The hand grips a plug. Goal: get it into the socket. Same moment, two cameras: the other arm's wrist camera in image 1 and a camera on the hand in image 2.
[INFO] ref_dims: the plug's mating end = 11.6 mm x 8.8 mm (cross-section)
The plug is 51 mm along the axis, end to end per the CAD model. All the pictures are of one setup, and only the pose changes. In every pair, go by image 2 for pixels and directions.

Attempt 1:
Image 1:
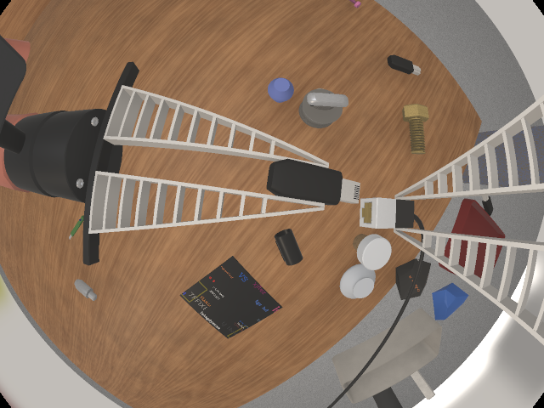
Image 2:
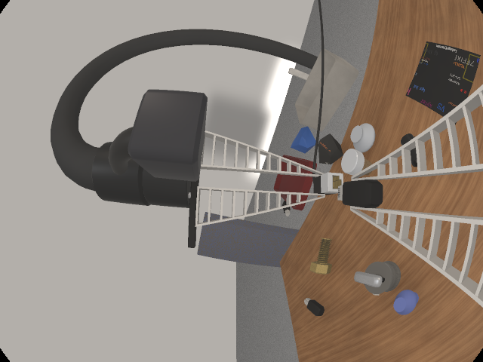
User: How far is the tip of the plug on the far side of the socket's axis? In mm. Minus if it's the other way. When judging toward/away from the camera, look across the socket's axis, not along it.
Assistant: -3
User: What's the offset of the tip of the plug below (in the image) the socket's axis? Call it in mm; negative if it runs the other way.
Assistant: 10
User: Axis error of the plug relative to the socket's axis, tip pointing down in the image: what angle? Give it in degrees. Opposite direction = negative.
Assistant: -4.5
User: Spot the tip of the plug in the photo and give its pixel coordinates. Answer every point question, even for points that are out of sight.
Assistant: (341, 193)

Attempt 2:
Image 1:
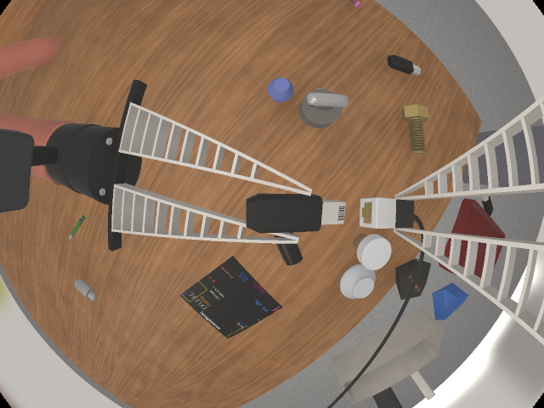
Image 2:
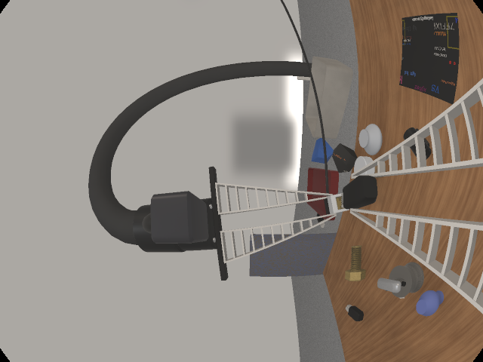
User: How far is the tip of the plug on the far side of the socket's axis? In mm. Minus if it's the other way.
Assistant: -1
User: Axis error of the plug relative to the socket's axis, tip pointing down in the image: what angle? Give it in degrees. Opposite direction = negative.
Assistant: 2.3
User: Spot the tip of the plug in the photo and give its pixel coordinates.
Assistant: (344, 200)

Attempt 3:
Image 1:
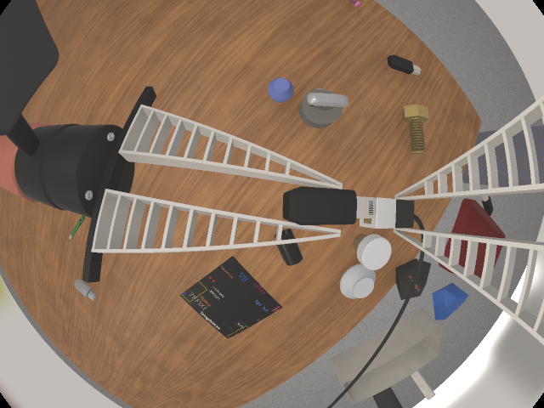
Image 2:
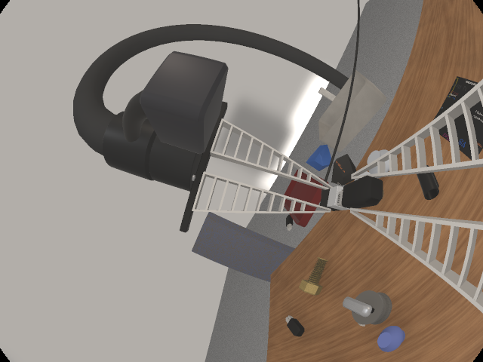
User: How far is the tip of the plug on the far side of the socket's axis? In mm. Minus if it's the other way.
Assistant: -5
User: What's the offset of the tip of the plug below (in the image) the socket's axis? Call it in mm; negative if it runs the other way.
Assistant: 1
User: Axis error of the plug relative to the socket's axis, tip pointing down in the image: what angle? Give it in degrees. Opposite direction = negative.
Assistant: 1.8
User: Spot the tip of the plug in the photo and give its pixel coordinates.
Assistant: (340, 199)

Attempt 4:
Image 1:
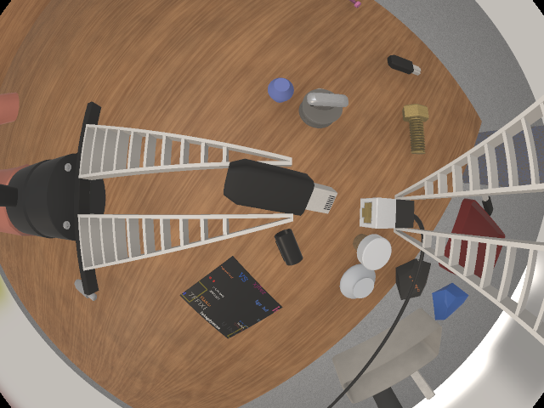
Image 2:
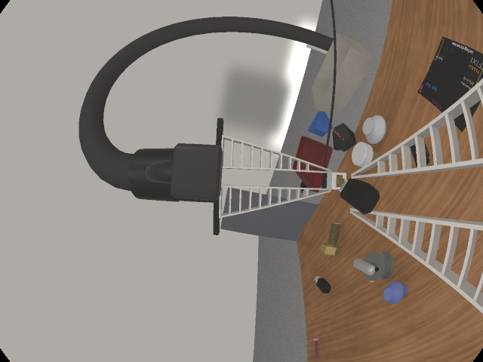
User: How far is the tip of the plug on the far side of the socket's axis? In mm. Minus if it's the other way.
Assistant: -7
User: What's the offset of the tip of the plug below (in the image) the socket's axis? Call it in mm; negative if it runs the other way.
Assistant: 5
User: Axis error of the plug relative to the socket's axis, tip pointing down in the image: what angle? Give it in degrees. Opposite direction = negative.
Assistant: -7.4
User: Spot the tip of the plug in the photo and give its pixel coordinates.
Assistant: (345, 187)

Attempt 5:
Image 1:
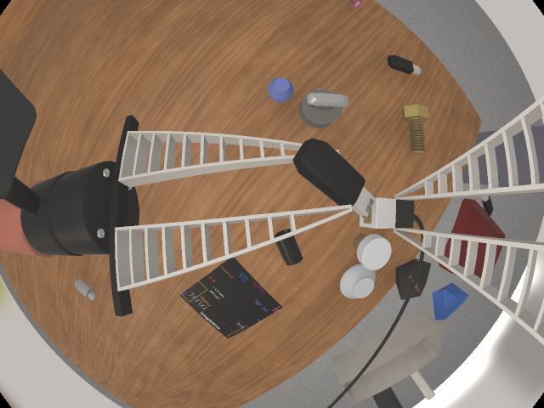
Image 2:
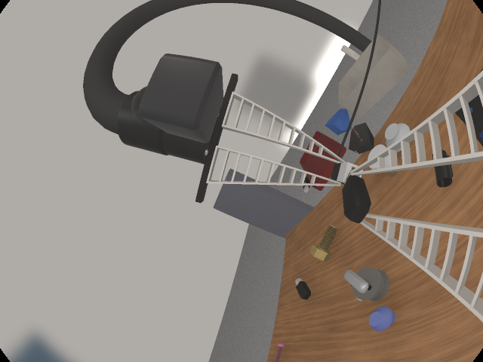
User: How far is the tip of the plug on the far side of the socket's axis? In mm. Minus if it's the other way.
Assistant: -5
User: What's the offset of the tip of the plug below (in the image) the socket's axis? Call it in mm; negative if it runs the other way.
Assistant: 2
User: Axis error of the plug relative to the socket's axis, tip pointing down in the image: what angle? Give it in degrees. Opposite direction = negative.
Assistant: -25.7
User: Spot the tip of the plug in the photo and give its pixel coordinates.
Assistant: (350, 176)
